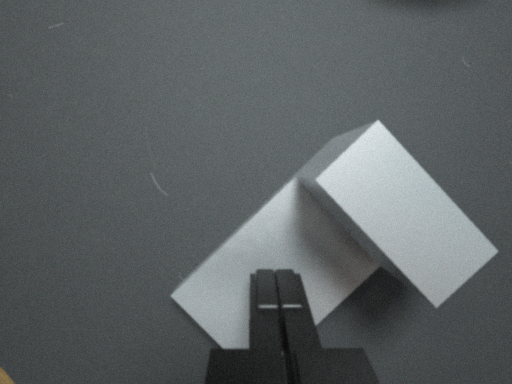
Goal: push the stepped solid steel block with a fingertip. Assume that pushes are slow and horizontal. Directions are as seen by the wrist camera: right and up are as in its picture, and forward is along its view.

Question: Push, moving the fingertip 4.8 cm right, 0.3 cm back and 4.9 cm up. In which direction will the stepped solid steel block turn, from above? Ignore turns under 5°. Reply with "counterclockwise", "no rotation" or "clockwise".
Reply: no rotation

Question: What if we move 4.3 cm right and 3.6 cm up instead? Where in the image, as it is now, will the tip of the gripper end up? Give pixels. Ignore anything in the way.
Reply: (369, 208)

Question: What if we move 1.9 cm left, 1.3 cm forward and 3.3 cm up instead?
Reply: (234, 212)

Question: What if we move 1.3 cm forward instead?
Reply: (272, 280)

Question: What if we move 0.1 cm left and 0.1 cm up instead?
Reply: (271, 286)
